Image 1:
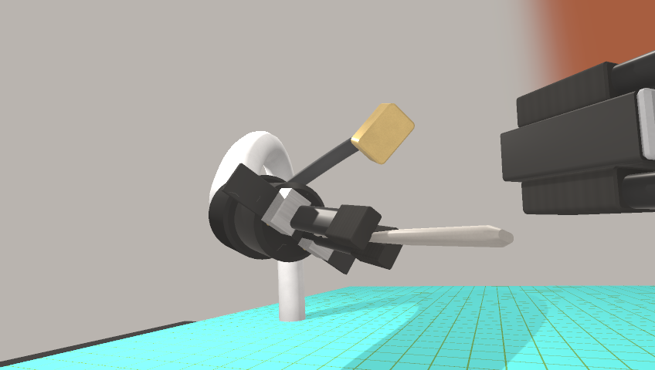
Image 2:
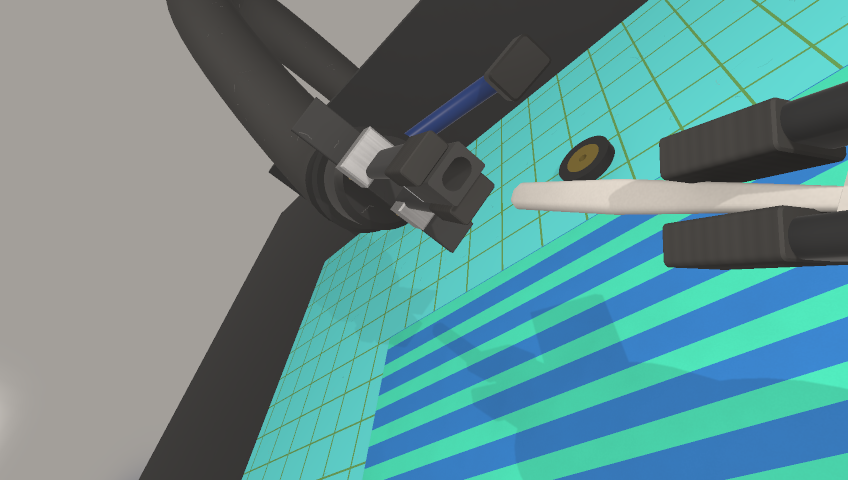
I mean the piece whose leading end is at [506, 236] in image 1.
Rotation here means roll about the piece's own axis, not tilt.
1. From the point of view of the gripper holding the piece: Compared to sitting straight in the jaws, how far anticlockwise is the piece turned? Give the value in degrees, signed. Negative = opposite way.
-12
